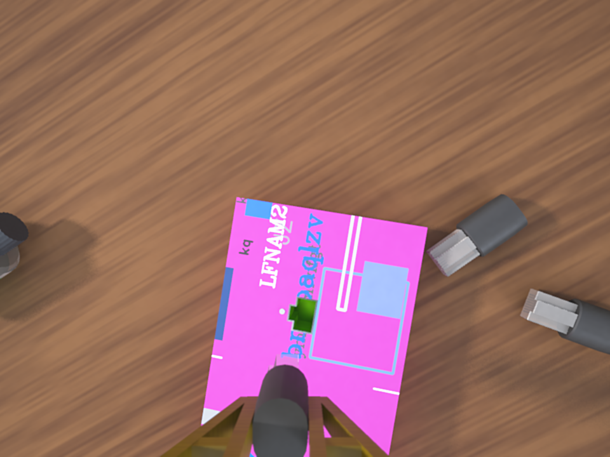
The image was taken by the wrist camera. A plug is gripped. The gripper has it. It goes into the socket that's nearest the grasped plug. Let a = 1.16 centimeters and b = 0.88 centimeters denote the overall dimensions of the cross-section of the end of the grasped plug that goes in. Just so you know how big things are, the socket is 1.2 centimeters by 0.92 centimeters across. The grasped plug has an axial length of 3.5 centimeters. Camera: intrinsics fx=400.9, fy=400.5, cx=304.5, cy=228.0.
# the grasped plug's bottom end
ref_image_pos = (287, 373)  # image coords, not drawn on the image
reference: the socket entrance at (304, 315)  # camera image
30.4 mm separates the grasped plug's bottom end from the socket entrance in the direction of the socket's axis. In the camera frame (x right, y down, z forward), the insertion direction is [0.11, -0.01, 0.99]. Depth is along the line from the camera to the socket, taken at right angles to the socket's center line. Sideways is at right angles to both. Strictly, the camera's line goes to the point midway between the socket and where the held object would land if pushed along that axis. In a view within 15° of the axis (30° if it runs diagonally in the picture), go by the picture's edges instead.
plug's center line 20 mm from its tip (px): (283, 402)
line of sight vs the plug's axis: 20°
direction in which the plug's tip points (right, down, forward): [0.00, 0.00, 1.00]
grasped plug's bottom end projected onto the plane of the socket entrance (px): (299, 342)
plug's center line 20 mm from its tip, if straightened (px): (275, 403)
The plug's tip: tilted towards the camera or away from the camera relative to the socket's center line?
away
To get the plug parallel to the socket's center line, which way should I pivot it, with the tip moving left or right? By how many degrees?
5° right
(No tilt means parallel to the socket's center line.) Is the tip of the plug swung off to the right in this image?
No.
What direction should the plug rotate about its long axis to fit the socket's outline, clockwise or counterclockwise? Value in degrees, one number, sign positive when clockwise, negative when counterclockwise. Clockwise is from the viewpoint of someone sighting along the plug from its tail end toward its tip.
9
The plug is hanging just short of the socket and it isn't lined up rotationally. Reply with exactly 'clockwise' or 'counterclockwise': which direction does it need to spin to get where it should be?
clockwise
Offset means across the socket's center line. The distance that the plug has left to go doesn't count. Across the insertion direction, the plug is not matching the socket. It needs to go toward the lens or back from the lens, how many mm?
Toward the lens, 10 mm.
